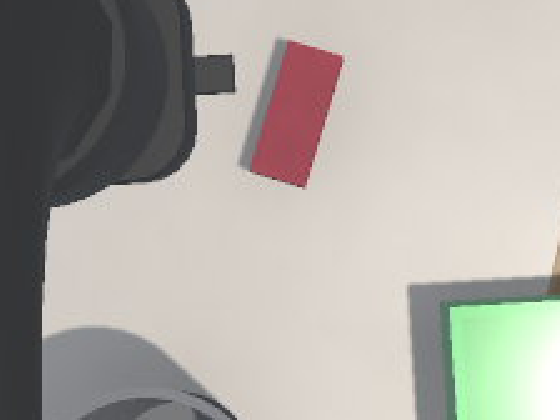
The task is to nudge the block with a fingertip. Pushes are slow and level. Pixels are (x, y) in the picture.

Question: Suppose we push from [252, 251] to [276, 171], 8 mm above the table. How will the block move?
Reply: It slides along with almost no turn.
